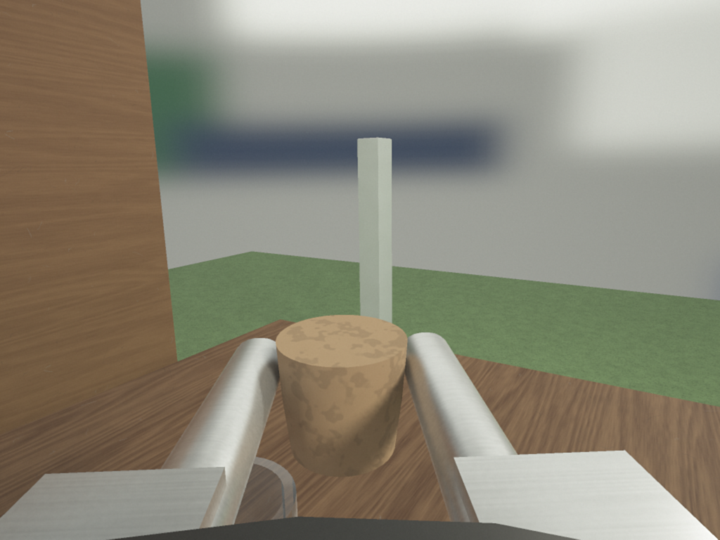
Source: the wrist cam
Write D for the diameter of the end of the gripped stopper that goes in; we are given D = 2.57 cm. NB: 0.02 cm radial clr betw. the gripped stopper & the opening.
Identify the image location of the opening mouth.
[222, 499]
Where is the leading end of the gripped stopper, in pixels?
[343, 441]
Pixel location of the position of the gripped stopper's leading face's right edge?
[393, 435]
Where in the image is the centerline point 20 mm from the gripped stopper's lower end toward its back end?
[342, 358]
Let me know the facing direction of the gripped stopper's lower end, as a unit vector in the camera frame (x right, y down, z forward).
[0.00, 0.97, 0.25]
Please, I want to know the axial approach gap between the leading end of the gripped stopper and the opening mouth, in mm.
9.9 mm
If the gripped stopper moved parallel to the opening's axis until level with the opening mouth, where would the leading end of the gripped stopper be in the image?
[344, 481]
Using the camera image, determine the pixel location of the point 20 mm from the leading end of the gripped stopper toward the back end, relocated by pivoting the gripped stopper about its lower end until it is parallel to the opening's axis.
[340, 356]
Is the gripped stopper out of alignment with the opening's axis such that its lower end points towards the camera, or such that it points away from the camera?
away
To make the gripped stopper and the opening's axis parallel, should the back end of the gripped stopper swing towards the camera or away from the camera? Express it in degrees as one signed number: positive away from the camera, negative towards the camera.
2.8
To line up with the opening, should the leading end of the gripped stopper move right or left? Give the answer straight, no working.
left
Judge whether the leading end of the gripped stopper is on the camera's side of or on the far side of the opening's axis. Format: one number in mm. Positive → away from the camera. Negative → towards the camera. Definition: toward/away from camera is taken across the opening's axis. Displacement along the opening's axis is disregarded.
0.5
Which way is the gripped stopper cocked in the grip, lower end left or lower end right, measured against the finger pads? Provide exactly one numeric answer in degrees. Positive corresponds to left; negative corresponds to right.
1.1
